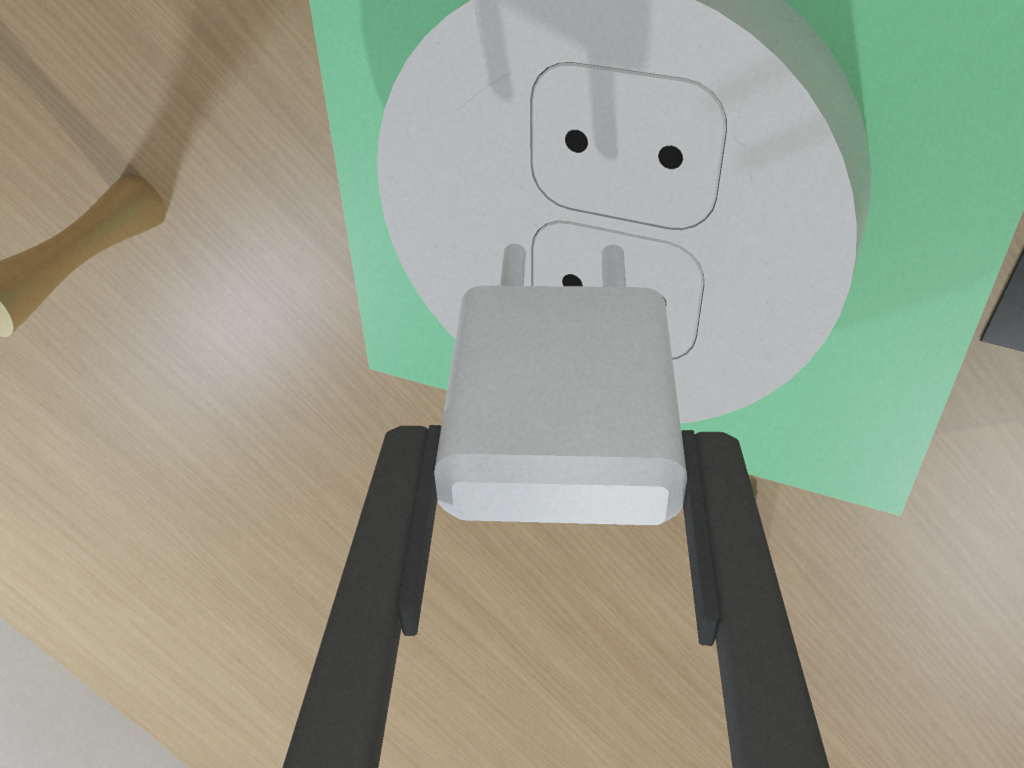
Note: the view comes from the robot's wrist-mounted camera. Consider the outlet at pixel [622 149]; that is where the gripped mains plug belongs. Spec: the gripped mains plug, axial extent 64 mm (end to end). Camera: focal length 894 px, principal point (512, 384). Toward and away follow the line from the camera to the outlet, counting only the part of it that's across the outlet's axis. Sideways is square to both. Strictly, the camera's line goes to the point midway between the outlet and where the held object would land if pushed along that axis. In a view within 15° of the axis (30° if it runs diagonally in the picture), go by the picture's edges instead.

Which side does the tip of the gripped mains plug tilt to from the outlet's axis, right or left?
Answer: Left
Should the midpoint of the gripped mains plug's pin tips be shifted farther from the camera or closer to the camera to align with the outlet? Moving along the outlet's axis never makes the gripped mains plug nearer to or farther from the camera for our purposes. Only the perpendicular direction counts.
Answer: Closer
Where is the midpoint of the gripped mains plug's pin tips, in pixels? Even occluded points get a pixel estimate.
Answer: (563, 252)
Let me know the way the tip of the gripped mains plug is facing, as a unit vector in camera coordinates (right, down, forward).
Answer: [0.05, -0.67, 0.74]
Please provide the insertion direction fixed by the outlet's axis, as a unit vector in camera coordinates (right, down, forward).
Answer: [0.40, -0.61, 0.69]
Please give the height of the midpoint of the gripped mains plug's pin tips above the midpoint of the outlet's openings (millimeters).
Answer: 15.2
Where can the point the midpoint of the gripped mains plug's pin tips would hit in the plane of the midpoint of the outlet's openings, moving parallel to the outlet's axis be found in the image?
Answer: (589, 214)
